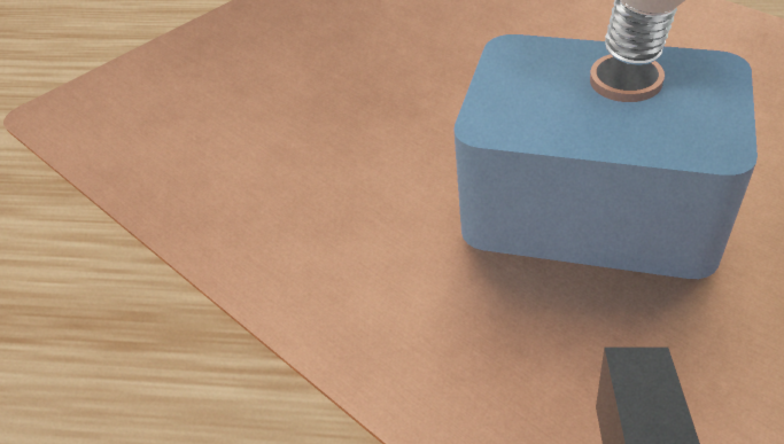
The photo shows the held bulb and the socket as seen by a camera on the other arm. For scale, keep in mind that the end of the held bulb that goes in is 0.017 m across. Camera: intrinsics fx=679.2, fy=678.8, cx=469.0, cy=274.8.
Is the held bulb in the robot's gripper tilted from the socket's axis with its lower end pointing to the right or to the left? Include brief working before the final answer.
Lower end at (632, 47)
10 mm back along its center line: (641, 16)
If it were straight, that would be at (638, 14)
The difference has a component of 4.2 px to the right
At about 3.71 px/mm, that's 4.2 / 3.71 = 1.1 mm
Its top leans asin(1.1 / 10) = 6° that way, so its lower end points to the left
Final answer: Left
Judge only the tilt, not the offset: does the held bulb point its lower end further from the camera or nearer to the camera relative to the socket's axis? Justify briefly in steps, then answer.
If it were straight, the held bulb would be seen about 59° from end-on
It's seen about 55° from end-on
Its top leans 59 - 55 = 4° nearer to the camera, so its lower end points further from the camera
Final answer: Further
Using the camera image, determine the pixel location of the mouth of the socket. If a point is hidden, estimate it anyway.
(627, 72)
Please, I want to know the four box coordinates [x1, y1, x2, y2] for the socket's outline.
[596, 55, 658, 90]
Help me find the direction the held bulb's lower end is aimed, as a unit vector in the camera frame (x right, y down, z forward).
[-0.05, 0.57, 0.82]
